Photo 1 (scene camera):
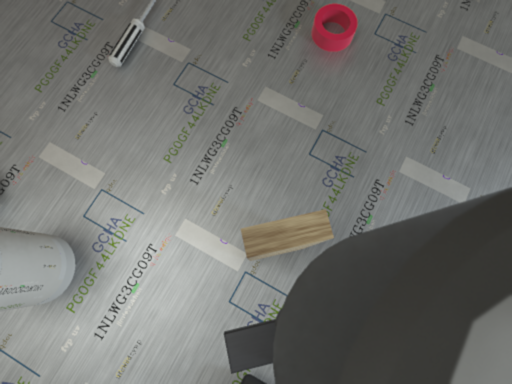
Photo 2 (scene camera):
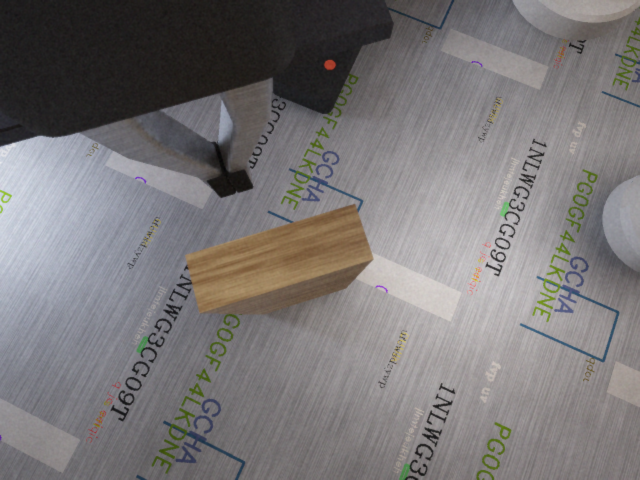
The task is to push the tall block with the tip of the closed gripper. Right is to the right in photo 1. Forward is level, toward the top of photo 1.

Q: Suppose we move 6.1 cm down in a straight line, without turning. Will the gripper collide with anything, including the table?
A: No
